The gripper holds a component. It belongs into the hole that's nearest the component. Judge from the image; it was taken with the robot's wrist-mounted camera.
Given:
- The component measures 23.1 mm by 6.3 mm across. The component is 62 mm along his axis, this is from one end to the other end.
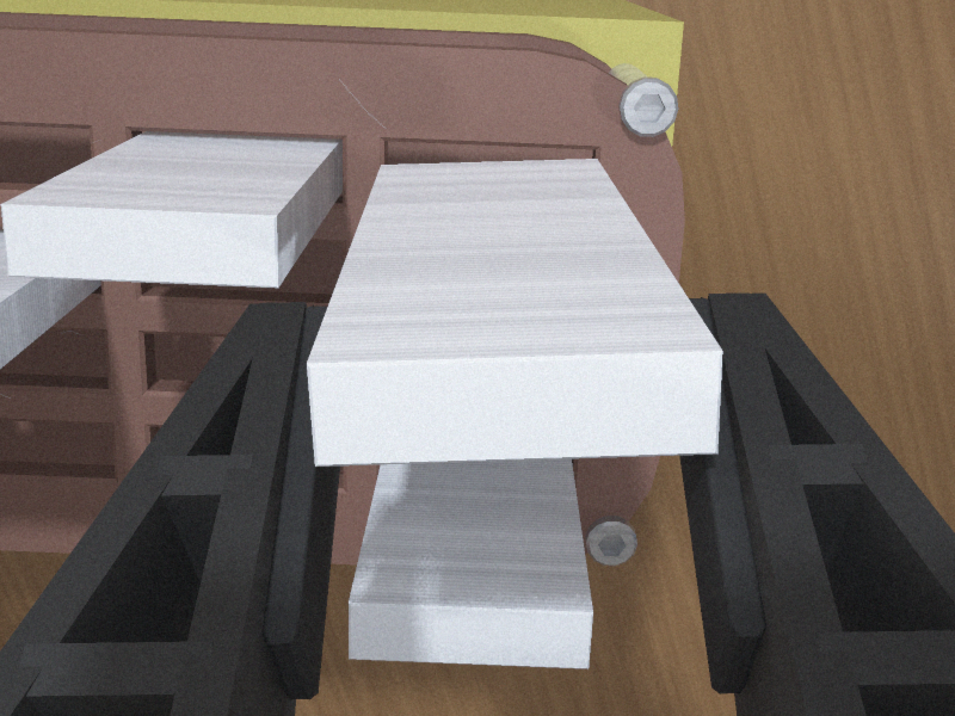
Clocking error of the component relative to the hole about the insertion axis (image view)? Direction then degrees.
CCW 4 deg
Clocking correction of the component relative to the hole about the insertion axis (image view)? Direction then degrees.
CW 4 deg
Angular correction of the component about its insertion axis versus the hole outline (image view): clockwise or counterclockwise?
clockwise
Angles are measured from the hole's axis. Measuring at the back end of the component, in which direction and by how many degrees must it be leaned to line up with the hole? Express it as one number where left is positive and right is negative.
+2°
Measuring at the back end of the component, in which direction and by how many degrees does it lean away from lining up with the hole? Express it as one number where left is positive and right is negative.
-2°
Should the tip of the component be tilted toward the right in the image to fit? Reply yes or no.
yes
